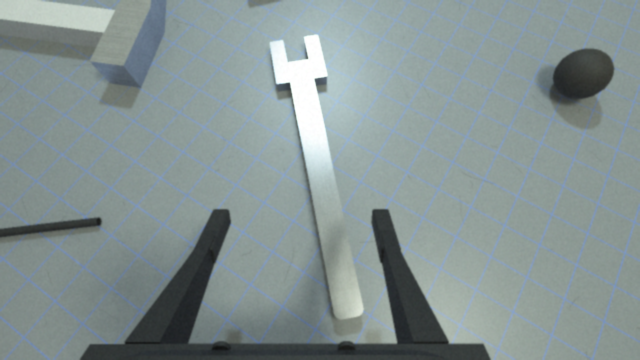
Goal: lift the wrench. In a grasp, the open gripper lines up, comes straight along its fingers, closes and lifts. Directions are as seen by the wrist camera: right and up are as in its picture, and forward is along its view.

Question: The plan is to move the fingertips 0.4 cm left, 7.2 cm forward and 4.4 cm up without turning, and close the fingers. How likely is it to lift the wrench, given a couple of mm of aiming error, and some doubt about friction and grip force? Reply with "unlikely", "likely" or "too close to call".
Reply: too close to call

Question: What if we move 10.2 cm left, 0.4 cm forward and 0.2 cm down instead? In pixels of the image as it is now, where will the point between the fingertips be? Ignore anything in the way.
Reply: (105, 219)

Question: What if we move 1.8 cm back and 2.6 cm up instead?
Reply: (298, 164)

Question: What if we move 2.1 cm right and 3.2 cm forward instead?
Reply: (338, 210)

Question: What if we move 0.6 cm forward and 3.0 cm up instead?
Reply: (301, 157)

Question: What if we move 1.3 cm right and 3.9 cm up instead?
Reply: (327, 138)
